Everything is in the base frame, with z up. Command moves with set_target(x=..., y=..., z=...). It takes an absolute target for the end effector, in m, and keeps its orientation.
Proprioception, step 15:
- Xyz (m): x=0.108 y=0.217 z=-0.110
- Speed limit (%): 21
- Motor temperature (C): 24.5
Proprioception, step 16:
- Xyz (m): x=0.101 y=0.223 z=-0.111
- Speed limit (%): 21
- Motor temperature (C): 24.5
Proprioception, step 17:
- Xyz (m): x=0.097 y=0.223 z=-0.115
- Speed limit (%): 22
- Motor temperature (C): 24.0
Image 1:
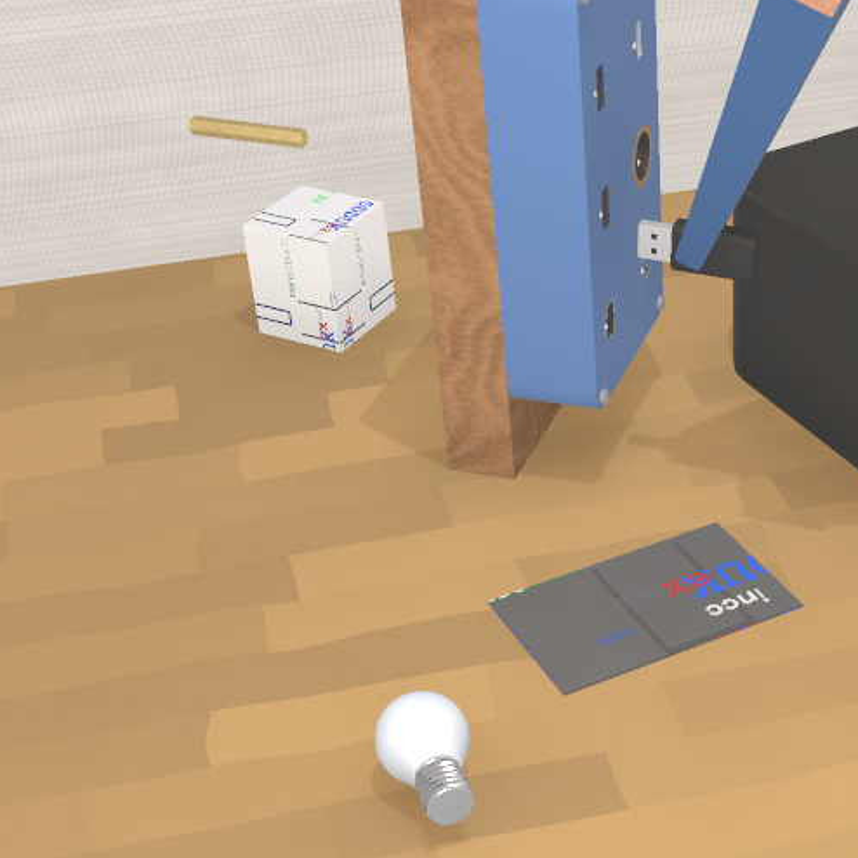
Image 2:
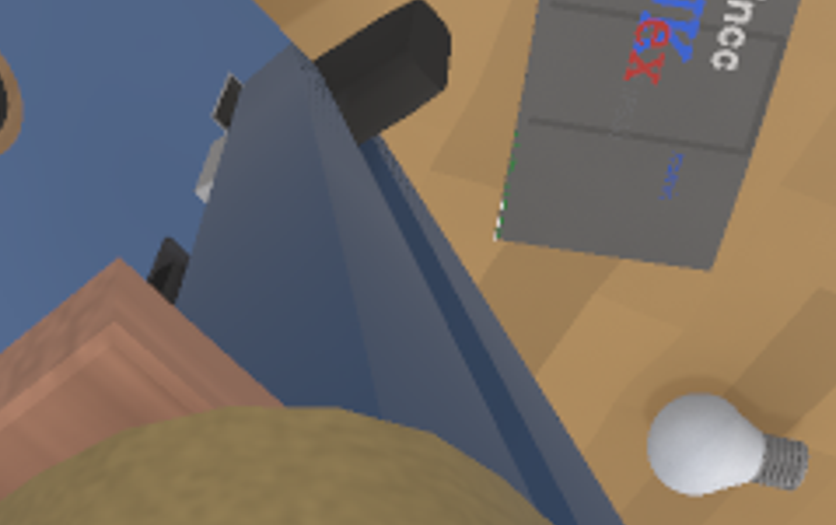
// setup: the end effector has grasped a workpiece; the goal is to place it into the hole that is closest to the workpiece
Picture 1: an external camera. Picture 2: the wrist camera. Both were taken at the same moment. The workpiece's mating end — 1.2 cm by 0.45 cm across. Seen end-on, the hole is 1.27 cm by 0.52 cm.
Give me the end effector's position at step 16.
x=0.101 y=0.223 z=-0.111

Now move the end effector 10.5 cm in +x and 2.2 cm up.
set_target(x=0.202, y=0.223, z=-0.093)
